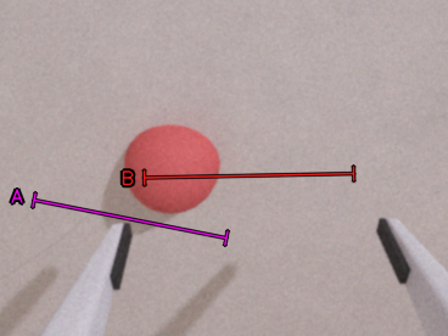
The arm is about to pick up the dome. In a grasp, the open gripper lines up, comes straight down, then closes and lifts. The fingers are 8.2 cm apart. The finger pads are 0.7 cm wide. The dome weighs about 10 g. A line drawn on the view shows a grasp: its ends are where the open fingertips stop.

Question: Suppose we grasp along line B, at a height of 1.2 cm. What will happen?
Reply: A finger hits the dome on the way in.
